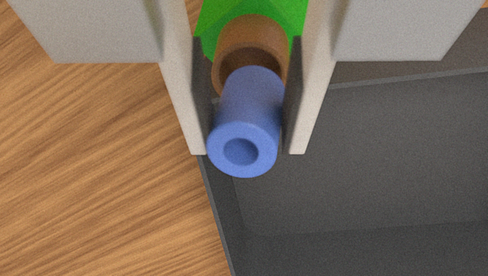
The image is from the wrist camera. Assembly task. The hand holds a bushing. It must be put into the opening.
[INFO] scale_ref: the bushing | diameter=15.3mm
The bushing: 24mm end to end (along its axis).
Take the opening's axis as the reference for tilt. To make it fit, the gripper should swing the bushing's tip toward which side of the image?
Left
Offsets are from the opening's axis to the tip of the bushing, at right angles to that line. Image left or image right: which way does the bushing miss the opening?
Image right
